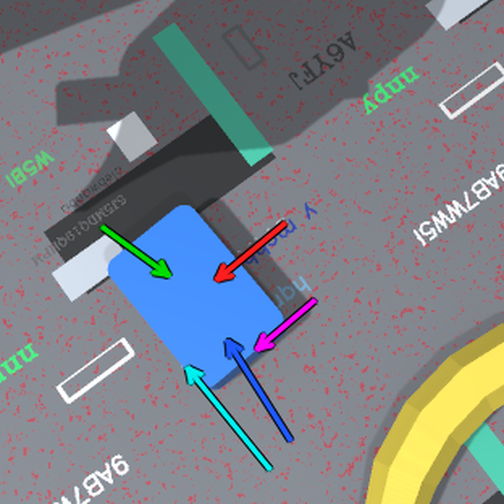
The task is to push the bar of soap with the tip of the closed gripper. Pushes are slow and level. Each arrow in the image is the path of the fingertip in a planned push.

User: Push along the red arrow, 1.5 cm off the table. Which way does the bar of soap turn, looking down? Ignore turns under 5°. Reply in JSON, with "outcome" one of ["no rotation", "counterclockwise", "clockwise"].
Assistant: {"outcome": "no rotation"}
